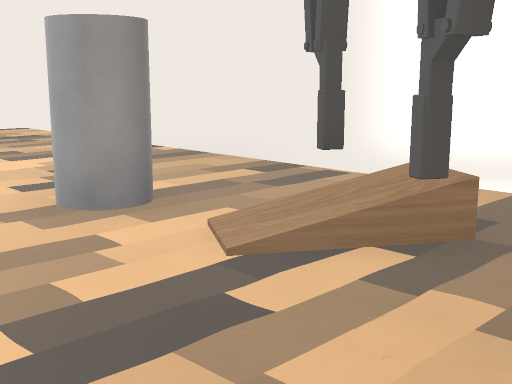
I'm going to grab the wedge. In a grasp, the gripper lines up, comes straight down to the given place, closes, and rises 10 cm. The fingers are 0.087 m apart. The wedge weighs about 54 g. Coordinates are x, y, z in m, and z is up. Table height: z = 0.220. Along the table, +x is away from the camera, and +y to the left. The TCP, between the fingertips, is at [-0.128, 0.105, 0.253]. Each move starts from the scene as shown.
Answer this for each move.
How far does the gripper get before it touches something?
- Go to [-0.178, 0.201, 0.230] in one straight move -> All the way
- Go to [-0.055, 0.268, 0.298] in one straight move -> About 0.111 m
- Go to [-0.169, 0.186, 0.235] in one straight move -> All the way
